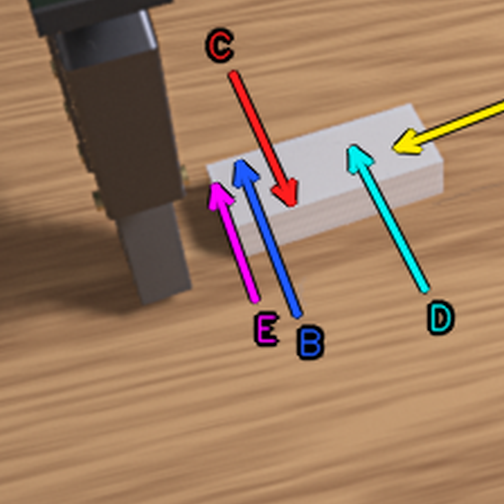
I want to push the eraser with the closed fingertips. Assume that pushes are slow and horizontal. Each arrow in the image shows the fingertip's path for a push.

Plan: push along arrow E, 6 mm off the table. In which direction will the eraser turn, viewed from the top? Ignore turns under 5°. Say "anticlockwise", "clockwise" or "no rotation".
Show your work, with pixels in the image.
The push goes from (255, 299) to (215, 187).
In the image, it goes mostly up.
The center of mass is at (326, 179).
The push's line passes left of the center of mass.
Pushing up, left of the center of mass, turns it clockwise.
Answer: clockwise
